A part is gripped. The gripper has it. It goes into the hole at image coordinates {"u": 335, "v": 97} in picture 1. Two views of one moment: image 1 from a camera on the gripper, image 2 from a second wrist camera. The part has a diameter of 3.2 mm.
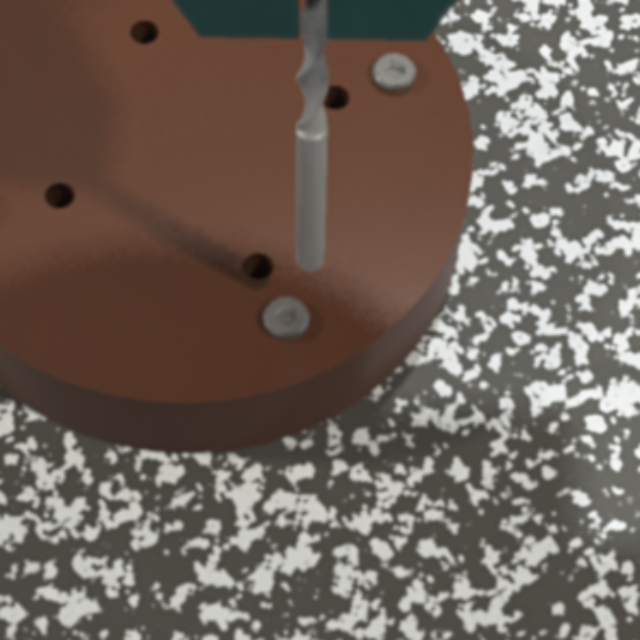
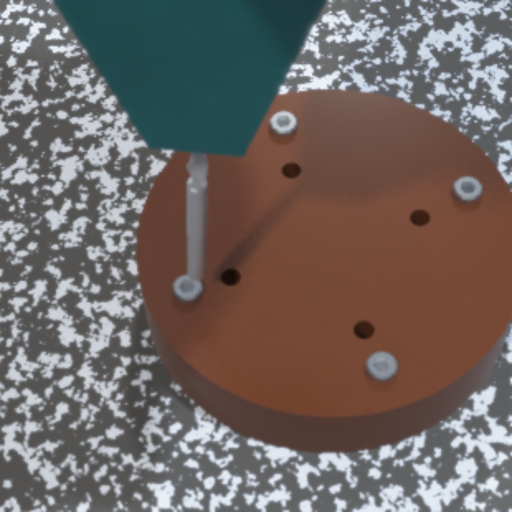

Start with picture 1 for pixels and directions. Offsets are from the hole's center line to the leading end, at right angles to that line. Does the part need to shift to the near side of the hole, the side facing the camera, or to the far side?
far
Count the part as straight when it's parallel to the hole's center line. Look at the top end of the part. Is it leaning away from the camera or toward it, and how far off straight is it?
Away from the camera, 4 degrees
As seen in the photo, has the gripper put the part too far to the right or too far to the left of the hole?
It has put it too far to the left.
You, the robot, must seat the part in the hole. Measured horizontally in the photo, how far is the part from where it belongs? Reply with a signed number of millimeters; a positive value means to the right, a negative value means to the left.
-2 mm
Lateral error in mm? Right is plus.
-2 mm
